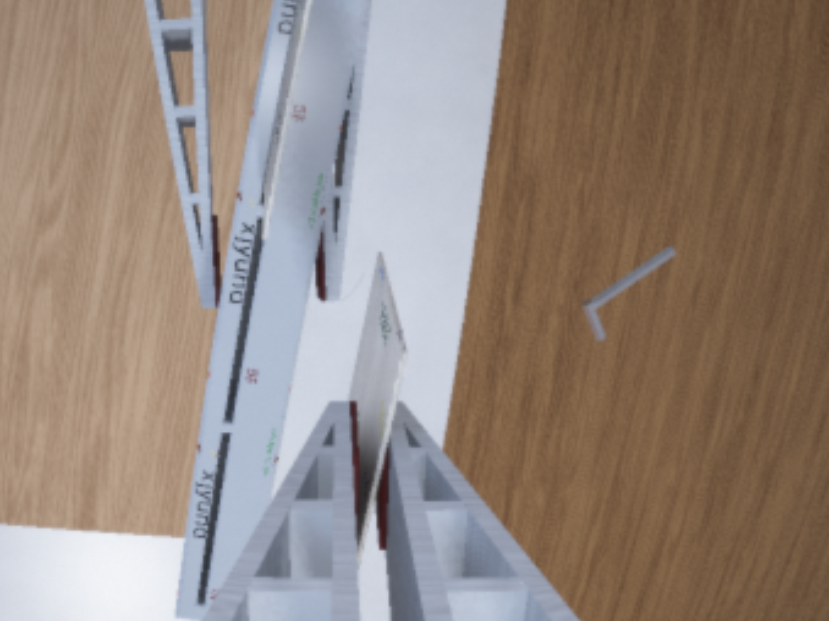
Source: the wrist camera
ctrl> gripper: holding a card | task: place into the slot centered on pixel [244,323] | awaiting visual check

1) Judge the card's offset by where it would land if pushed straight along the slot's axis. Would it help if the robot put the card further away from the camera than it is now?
No
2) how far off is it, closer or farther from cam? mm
farther, 10.3 mm
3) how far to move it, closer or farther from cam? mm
closer, 10.3 mm
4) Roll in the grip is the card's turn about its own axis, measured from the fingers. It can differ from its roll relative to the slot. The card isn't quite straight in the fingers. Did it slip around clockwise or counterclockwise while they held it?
It slipped around clockwise, 10 degrees.
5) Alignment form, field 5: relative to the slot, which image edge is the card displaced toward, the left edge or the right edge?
Right edge
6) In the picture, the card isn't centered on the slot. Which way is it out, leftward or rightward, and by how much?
Rightward, 27.7 mm
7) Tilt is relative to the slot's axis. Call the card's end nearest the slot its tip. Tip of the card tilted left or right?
Right
